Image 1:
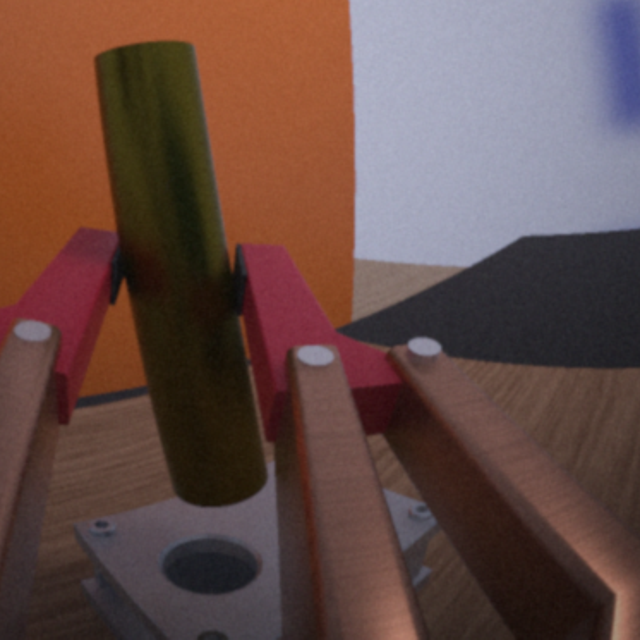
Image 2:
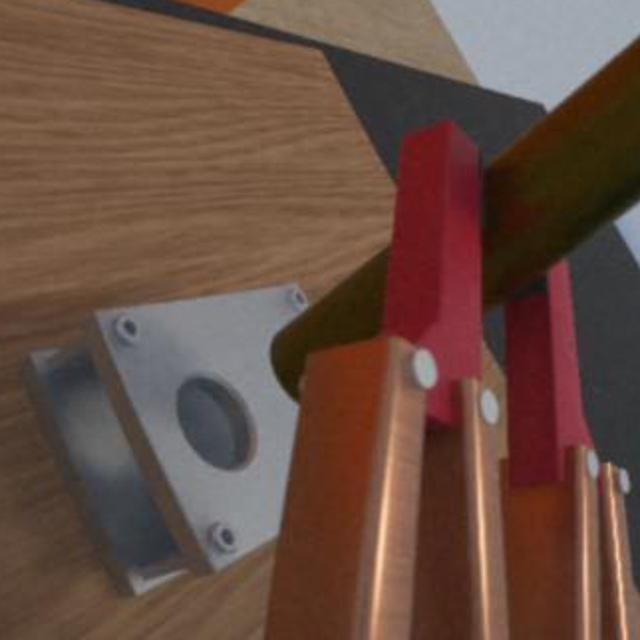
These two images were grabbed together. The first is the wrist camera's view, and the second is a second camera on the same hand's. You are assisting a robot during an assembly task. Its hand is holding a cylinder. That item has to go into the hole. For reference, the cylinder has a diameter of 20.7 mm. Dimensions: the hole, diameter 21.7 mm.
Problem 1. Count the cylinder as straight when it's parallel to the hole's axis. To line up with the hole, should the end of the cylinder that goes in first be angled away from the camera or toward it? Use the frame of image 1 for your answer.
toward
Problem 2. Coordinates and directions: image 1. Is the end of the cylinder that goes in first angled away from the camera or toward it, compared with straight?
away
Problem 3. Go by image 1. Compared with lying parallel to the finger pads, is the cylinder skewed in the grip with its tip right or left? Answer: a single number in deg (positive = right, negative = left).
+14
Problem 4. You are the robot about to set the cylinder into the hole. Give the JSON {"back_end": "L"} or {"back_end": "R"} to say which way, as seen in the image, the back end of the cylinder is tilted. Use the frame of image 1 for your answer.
{"back_end": "L"}
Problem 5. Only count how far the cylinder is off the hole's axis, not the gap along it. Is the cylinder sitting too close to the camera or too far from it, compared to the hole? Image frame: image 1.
Too far
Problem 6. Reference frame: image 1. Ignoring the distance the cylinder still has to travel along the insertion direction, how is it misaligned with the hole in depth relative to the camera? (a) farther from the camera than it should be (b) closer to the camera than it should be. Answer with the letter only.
a
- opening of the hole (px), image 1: x=210, y=562
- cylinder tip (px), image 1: x=220, y=479
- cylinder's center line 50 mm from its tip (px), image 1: x=179, y=280
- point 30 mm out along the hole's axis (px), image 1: x=213, y=474
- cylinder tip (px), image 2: x=311, y=369
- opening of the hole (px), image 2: x=217, y=420
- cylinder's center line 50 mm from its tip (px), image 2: x=489, y=239
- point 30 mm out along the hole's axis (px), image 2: x=319, y=370
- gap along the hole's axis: 26.6 mm
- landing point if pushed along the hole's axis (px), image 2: x=223, y=413
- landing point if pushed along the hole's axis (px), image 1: x=217, y=556
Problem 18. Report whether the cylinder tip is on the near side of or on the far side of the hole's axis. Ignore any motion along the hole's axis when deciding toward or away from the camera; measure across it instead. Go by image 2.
far side
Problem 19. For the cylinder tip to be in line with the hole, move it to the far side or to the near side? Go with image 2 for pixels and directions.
near side
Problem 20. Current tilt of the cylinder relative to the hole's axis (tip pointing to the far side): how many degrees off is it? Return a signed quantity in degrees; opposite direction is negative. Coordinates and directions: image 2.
+9
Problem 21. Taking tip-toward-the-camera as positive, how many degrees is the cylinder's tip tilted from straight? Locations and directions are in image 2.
-9 degrees
